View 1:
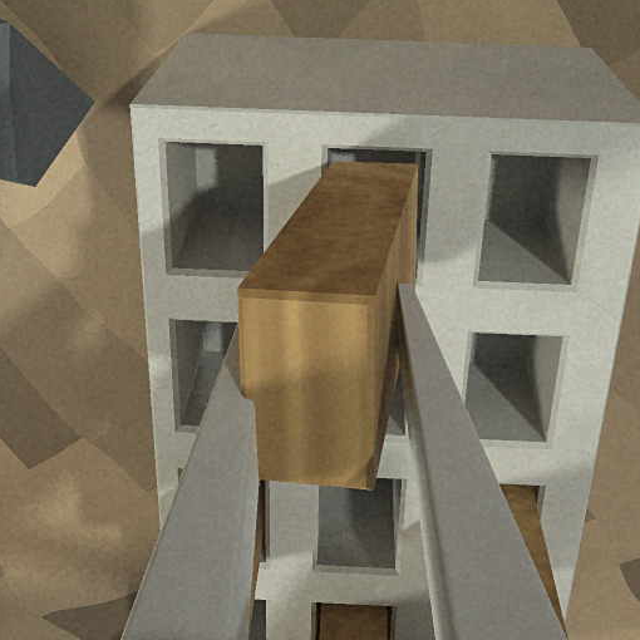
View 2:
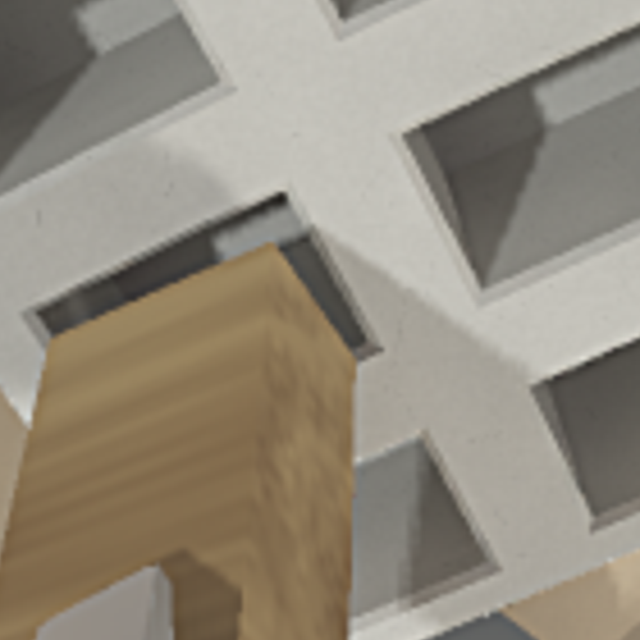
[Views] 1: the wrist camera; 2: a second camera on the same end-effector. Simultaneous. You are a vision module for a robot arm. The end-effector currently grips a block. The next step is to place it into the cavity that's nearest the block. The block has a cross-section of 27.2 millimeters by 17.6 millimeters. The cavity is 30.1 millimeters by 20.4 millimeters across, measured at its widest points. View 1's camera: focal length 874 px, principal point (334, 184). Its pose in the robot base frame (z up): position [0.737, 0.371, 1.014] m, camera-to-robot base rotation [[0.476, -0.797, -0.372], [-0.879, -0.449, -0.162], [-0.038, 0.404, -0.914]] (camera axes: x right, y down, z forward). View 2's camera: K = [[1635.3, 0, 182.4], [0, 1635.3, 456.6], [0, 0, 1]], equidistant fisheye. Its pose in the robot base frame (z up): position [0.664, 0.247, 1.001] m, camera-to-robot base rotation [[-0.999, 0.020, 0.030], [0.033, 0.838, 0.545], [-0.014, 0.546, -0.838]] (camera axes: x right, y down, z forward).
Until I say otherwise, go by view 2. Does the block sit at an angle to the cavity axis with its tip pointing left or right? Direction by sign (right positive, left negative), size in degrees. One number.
4
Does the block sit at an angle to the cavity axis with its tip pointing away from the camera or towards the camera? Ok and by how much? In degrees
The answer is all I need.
11 degrees towards
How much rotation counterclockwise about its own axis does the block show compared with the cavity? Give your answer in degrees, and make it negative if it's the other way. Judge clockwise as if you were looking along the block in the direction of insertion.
3
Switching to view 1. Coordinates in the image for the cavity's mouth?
(373, 217)
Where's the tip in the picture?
(375, 224)
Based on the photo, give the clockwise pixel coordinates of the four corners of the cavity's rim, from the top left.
(327, 149), (426, 153), (417, 281), (324, 277)
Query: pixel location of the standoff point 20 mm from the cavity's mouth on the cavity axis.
(374, 263)
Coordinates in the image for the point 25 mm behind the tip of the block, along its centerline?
(358, 264)
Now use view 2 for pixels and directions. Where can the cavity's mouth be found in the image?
(202, 332)
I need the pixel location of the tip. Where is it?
(202, 343)
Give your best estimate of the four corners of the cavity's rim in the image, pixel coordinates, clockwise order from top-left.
(34, 317), (284, 194), (370, 347), (128, 457)
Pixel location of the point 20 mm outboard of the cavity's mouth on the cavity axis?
(202, 431)
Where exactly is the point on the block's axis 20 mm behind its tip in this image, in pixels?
(185, 476)
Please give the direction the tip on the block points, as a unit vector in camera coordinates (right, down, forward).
[0.09, -0.69, 0.72]
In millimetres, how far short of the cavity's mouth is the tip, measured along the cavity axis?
3 mm
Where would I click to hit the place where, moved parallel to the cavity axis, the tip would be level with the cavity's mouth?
(202, 329)
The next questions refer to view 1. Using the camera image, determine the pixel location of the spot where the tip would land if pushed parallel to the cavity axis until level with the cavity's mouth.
(375, 218)
